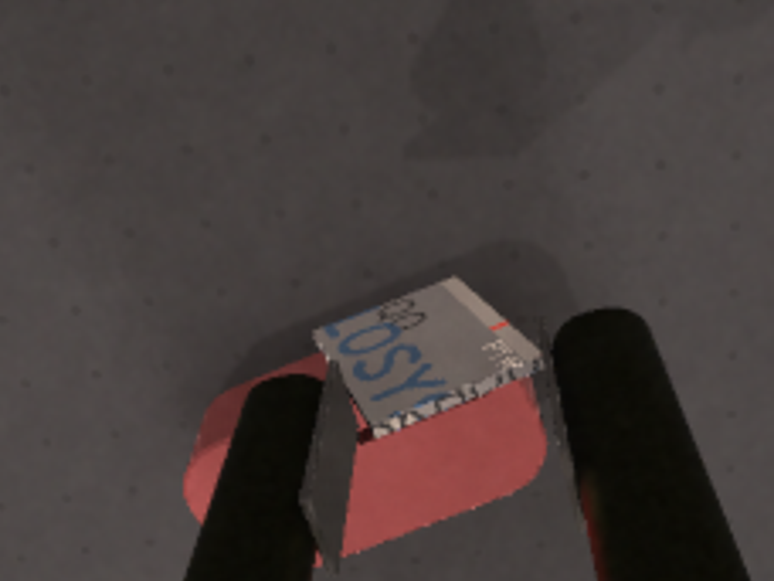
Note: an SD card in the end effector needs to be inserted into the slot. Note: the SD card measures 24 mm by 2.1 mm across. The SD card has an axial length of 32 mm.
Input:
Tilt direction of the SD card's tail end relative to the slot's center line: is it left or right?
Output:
Right

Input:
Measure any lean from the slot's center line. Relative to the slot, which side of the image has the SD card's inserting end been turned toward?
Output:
Left

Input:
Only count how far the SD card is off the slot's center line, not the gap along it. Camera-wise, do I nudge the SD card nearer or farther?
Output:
farther

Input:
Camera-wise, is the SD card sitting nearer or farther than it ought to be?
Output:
nearer

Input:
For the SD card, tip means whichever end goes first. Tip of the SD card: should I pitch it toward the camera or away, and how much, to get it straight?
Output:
Toward, 4°

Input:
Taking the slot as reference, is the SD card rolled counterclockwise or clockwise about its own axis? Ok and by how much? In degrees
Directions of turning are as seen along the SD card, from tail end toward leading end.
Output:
Clockwise, 10 degrees
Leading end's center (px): [386, 308]
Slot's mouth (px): [420, 413]
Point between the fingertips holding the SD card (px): [444, 372]
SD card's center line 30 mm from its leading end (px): [455, 389]
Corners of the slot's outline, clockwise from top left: [352, 433], [483, 380], [490, 393], [359, 445]
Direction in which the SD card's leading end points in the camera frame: [-0.35, -0.35, 0.87]
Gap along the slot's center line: 6.4 mm
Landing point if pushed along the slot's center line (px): [386, 291]
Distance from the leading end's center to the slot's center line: 23.8 mm
